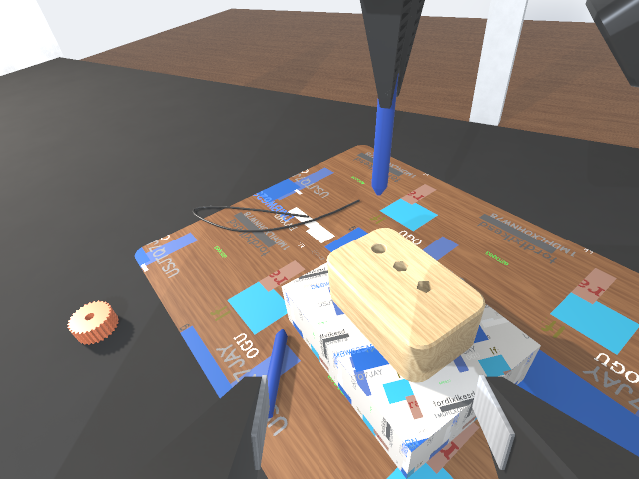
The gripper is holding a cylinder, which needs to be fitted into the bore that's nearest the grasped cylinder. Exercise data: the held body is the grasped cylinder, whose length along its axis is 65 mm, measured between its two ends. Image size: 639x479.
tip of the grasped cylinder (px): (379, 194)
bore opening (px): (379, 248)
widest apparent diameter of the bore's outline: 14 px
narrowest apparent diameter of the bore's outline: 10 px
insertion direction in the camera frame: [0.08, 0.75, 0.66]
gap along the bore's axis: 43.7 mm
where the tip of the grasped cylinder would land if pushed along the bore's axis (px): (378, 249)
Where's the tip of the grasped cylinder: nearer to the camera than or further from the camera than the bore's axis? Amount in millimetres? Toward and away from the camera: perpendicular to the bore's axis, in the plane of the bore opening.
nearer, 0.4 mm
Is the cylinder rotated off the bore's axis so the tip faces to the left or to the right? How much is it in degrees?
left, 4°
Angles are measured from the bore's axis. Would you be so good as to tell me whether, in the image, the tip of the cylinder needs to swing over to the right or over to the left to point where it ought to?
It needs to swing 4° over to the right.
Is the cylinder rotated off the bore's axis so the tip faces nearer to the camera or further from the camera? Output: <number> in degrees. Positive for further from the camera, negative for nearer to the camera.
-10
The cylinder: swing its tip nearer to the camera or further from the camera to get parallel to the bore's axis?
further
